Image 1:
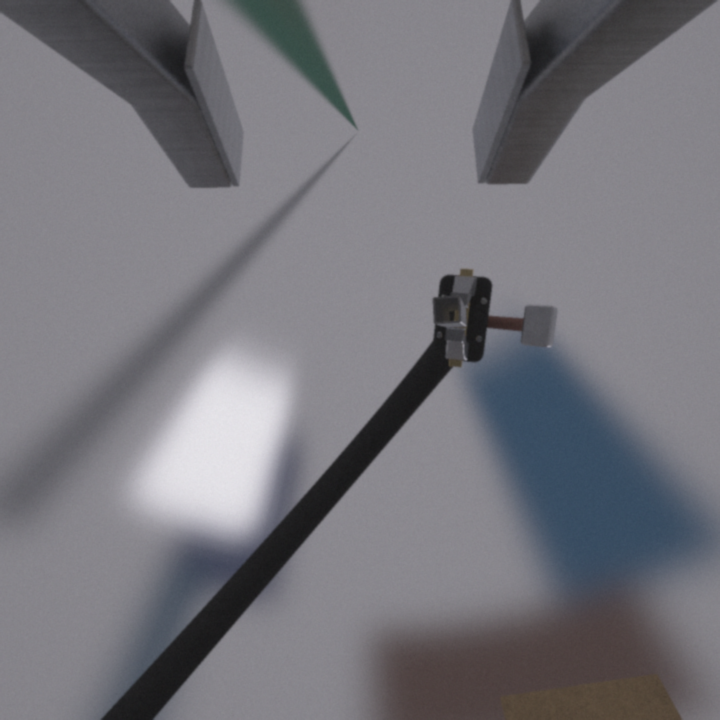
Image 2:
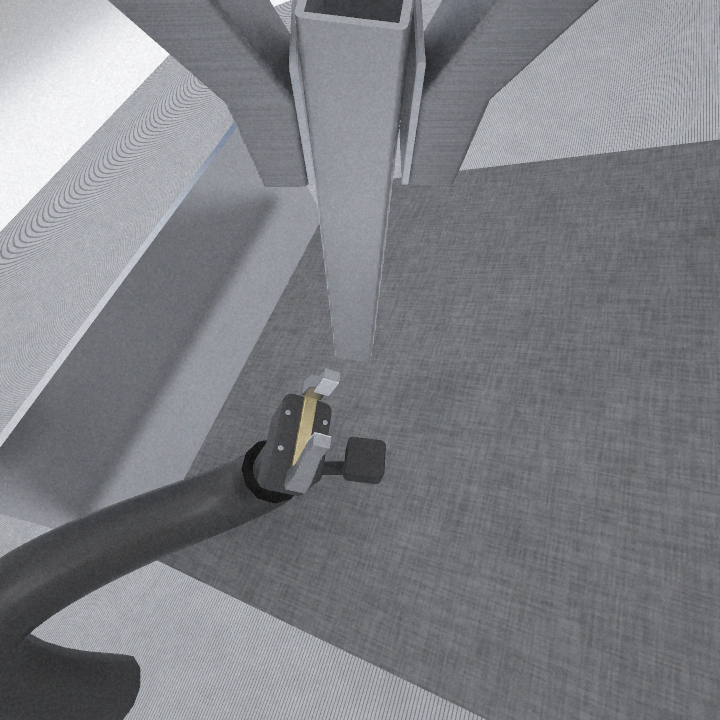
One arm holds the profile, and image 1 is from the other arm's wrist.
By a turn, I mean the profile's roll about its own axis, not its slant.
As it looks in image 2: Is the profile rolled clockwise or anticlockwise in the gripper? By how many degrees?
9.3° clockwise
